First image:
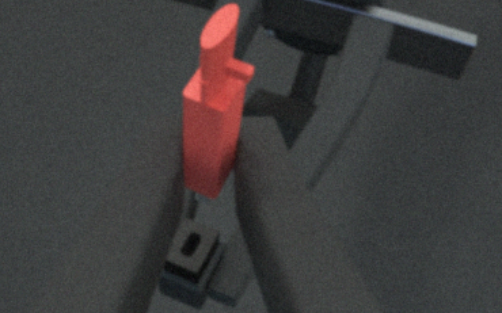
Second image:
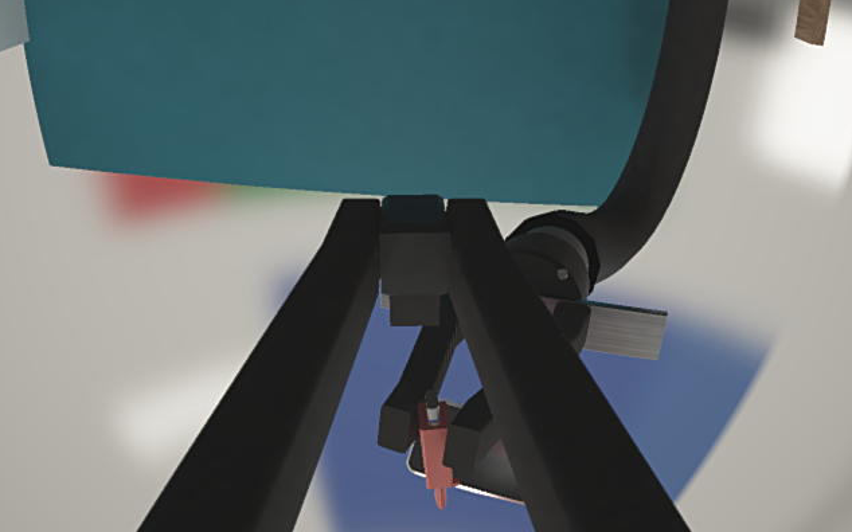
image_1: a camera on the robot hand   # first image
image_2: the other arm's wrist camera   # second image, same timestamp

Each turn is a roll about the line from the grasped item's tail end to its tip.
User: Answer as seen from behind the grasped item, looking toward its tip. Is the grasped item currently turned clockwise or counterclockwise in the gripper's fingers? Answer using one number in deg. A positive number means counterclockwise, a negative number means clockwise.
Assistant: -25.9

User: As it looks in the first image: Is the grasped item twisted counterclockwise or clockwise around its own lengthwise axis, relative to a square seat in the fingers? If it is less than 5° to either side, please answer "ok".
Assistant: clockwise

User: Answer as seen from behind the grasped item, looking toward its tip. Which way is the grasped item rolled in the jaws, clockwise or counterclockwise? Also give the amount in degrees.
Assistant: clockwise, 25.9°

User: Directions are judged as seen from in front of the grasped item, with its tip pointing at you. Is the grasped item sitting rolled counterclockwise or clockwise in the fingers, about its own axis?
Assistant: counterclockwise
